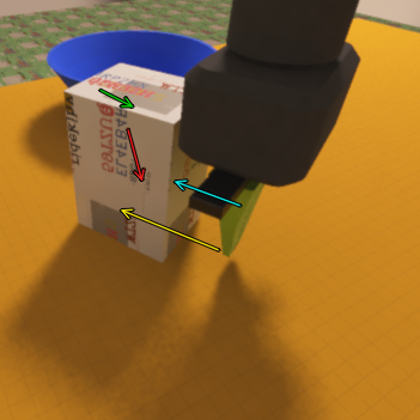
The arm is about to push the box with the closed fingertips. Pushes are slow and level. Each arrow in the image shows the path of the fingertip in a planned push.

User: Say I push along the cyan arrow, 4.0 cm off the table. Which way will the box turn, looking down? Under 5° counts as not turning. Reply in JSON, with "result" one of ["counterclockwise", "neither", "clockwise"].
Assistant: {"result": "neither"}
